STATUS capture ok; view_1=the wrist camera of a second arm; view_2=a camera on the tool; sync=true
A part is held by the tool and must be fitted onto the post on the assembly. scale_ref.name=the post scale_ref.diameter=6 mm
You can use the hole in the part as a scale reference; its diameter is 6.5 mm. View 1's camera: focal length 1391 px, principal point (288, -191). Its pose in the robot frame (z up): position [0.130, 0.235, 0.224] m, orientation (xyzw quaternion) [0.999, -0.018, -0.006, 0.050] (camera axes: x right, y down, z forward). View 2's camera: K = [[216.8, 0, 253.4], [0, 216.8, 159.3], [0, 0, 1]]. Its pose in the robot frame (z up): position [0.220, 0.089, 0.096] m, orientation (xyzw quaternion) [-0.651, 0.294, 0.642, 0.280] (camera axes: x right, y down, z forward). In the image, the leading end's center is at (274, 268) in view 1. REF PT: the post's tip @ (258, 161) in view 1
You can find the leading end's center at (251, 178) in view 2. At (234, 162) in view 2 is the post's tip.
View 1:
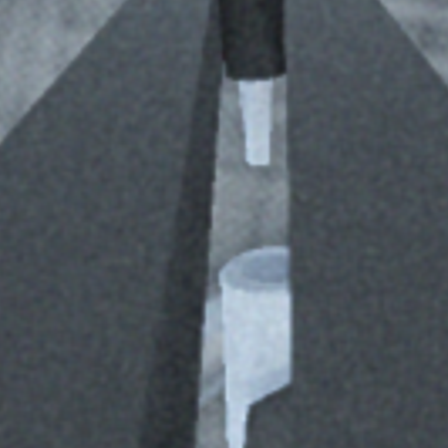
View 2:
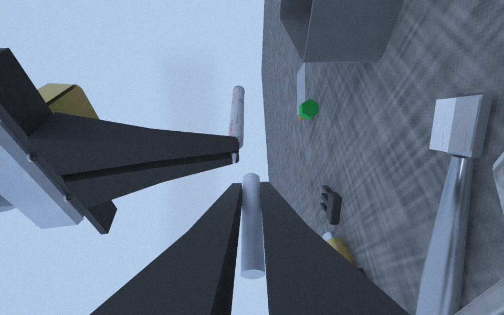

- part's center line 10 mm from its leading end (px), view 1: (278, 367)
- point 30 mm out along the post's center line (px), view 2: (231, 200)
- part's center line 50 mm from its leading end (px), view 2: (252, 264)
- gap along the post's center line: 14.5 mm
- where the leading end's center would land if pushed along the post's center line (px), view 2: (250, 162)
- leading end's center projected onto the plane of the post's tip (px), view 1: (268, 121)
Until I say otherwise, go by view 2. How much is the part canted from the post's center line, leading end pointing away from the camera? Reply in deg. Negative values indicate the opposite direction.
0
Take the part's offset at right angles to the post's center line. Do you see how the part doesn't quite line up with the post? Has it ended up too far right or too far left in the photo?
It's ended up too far right.
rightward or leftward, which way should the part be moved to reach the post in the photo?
leftward
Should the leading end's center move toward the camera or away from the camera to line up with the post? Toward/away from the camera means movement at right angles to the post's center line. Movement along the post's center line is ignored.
away
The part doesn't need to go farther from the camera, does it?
Yes, it does.
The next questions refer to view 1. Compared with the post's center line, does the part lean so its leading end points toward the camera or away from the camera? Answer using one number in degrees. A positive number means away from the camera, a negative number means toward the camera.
0
